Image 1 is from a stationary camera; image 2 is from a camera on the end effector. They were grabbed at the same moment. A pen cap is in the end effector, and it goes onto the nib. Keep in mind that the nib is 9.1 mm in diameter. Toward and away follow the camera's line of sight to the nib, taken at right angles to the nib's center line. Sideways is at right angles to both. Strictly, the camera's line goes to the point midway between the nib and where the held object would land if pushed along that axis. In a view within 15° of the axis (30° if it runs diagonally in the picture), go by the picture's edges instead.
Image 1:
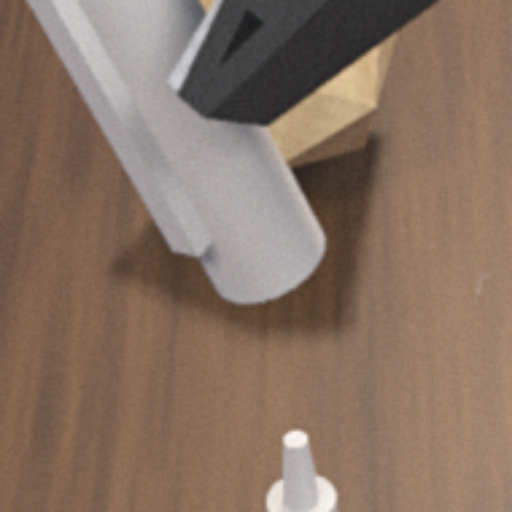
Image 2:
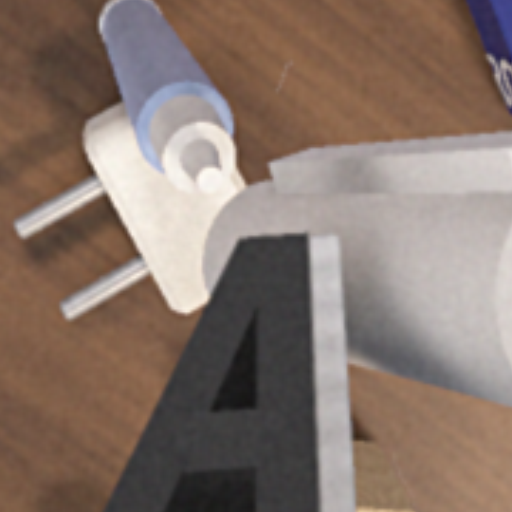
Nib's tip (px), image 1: (295, 439)
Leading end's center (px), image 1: (270, 262)
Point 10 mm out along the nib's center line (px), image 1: (289, 376)
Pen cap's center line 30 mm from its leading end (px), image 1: (156, 55)
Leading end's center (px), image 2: (273, 258)
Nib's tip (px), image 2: (210, 179)
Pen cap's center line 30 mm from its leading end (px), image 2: (447, 278)
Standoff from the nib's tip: 25.3 mm
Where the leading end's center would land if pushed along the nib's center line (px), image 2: (231, 184)
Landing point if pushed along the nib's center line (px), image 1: (287, 427)
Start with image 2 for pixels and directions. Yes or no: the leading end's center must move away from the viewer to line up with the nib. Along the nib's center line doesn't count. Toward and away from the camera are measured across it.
No
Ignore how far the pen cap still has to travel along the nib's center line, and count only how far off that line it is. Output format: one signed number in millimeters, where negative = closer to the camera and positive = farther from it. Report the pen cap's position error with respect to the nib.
1.5
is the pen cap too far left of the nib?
no
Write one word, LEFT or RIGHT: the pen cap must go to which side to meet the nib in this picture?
LEFT
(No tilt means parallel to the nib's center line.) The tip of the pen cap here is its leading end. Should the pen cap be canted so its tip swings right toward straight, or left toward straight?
Right
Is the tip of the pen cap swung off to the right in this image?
No.
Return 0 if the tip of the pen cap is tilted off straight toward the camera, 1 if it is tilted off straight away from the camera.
1
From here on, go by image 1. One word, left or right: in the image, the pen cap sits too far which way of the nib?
left
